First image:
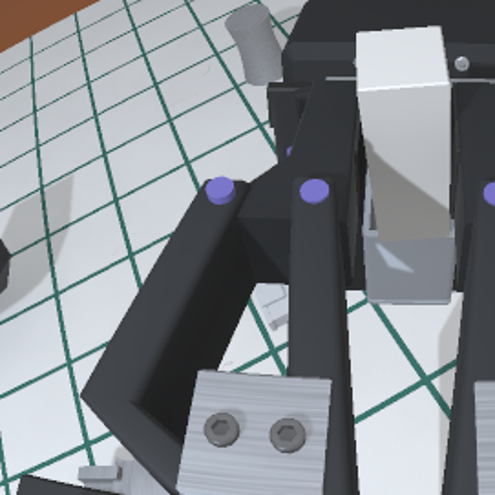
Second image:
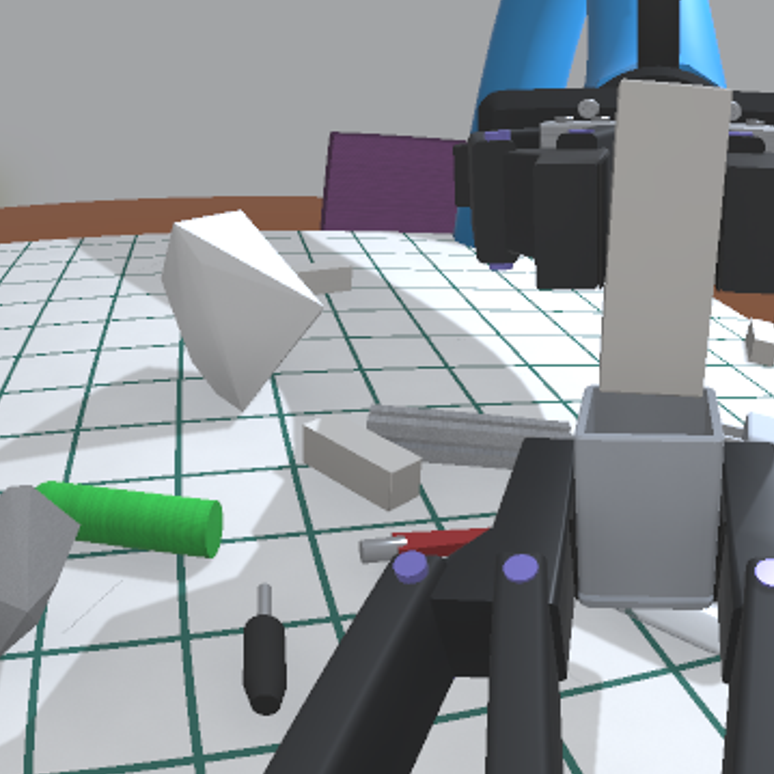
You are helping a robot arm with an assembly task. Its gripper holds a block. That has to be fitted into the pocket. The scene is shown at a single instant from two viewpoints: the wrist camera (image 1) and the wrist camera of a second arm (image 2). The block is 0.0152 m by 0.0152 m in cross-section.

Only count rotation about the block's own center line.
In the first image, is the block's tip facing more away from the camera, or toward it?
away

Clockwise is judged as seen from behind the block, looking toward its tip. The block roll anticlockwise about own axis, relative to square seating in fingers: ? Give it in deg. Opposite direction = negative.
+4
